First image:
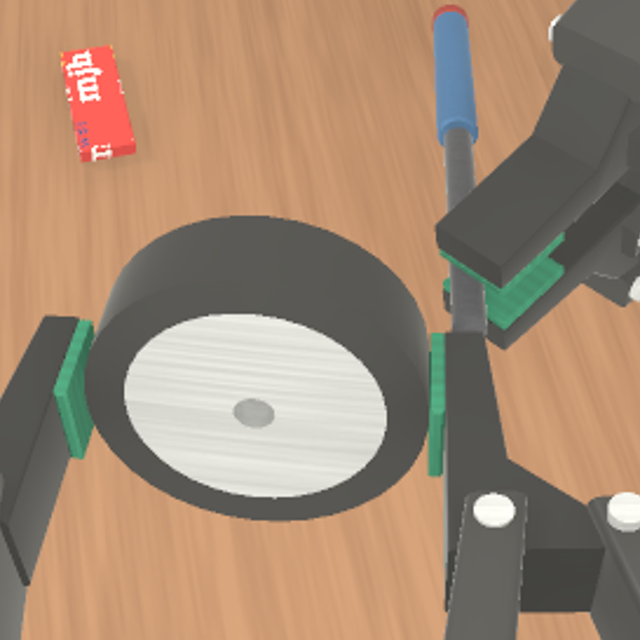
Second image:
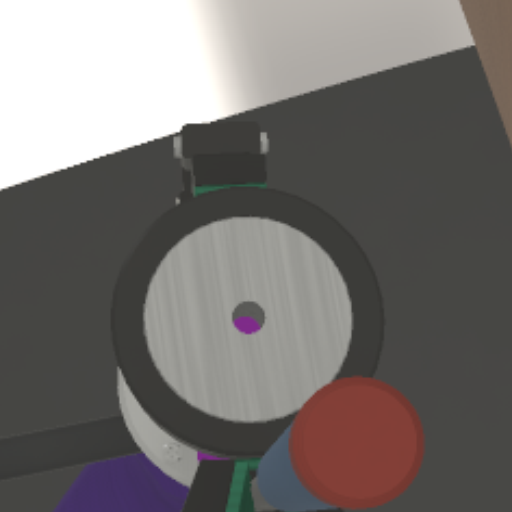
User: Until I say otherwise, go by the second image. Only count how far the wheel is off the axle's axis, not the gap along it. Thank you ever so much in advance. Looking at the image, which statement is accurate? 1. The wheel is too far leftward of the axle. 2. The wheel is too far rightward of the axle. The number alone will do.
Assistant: 1
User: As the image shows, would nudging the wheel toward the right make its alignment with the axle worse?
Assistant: No
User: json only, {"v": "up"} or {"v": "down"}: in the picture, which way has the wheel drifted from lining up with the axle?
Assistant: {"v": "up"}
